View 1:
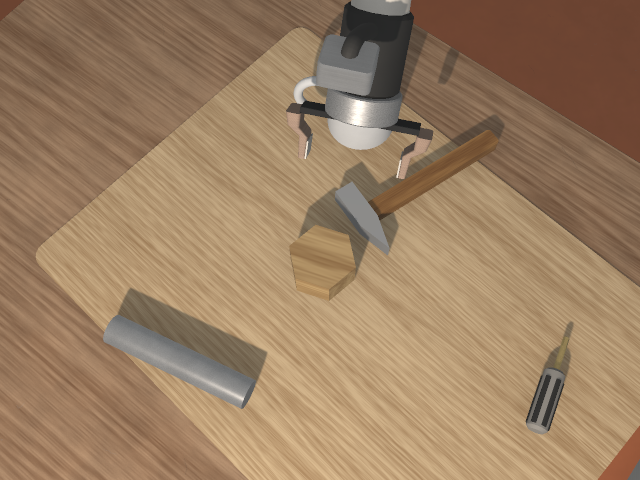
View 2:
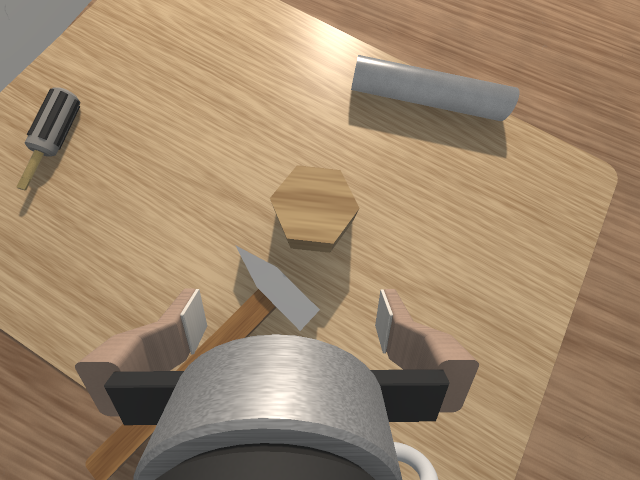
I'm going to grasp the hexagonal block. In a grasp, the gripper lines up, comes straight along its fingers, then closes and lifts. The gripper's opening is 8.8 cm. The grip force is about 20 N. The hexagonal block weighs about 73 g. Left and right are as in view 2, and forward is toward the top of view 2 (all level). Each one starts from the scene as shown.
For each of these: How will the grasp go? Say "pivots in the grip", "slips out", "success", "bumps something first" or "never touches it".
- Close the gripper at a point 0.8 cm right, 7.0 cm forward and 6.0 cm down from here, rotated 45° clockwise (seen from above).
success
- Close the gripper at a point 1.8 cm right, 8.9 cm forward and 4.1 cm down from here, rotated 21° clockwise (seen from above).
never touches it
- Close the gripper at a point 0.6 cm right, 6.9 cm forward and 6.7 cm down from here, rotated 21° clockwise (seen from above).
success
